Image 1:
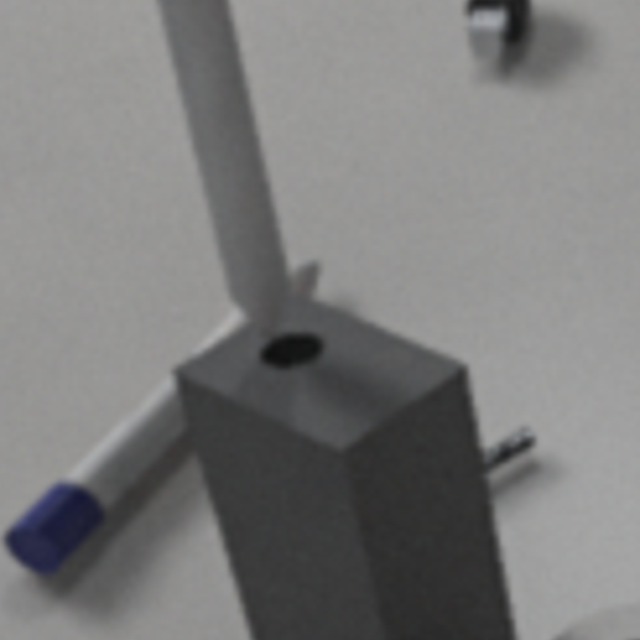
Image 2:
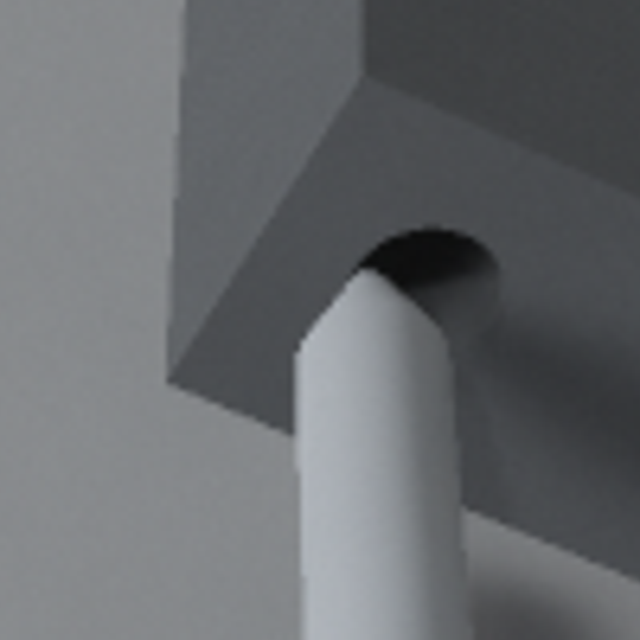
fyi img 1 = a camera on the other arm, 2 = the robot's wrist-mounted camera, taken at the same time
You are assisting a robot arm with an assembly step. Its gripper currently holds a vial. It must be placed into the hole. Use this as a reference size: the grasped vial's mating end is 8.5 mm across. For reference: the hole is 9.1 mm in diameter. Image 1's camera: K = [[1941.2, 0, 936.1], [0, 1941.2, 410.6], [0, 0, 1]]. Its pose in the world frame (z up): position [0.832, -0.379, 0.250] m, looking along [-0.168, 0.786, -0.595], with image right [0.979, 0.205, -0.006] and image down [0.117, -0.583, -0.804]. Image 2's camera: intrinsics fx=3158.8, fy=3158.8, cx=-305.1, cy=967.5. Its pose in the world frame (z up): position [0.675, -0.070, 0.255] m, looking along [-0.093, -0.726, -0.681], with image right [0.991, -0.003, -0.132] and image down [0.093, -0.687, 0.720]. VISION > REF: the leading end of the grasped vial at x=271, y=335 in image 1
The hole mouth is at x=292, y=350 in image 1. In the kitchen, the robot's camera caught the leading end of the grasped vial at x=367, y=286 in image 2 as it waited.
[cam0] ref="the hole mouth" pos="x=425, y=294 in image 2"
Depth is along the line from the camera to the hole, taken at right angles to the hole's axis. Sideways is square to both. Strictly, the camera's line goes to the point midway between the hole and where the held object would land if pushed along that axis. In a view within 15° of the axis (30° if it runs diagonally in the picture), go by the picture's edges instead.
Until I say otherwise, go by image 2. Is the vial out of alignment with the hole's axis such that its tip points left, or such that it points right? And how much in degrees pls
Left, 1 degree

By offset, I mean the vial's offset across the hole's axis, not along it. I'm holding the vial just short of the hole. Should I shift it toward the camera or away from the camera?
I should shift it away from the camera.

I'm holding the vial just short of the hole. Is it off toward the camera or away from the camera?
It's off toward the camera.
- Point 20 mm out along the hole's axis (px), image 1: x=262, y=228
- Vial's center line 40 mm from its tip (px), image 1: x=211, y=79
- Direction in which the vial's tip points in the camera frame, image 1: [-0.01, 0.80, 0.60]
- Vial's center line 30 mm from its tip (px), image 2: x=387, y=621
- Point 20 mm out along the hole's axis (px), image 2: x=434, y=506
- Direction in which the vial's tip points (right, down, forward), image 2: [0.11, -0.72, 0.68]
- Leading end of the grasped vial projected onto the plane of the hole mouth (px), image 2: x=367, y=273
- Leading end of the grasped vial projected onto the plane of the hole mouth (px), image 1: x=273, y=342
